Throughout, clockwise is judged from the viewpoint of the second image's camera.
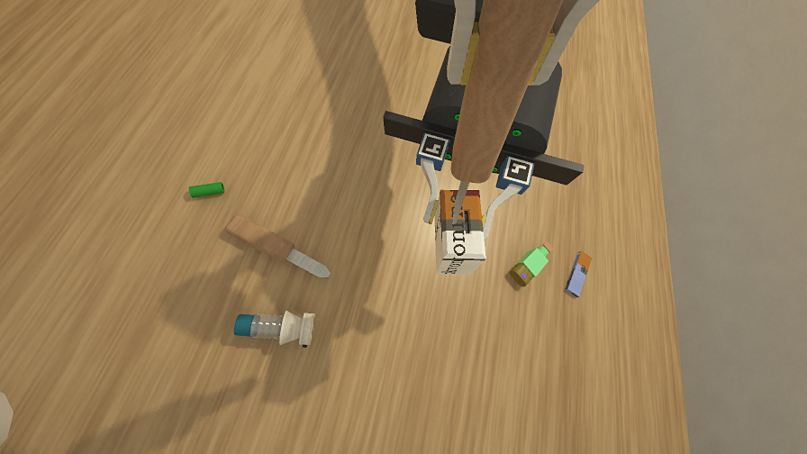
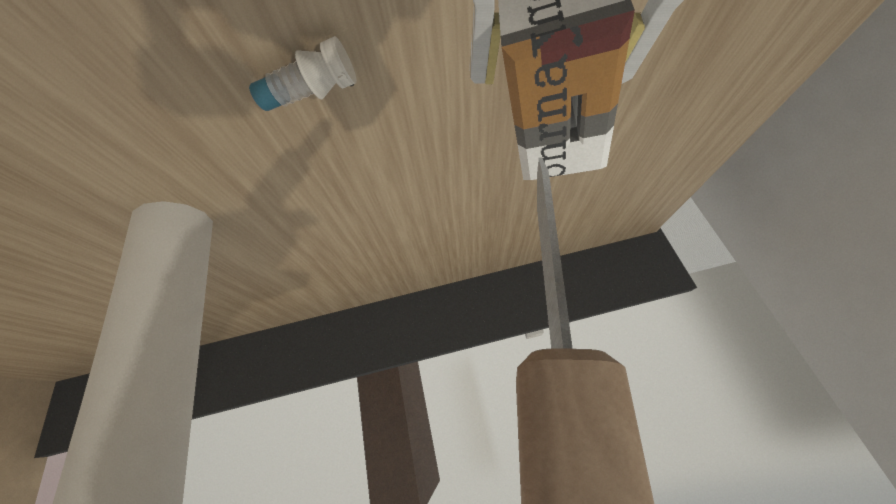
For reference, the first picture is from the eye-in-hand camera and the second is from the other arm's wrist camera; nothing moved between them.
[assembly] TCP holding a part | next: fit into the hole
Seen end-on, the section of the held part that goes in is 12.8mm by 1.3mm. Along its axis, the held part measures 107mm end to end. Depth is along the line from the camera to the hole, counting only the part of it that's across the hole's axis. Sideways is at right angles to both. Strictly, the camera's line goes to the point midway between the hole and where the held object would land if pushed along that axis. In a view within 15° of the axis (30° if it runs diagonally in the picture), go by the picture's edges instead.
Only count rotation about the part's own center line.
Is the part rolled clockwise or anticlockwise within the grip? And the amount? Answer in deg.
8° clockwise

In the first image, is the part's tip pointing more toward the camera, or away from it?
Away
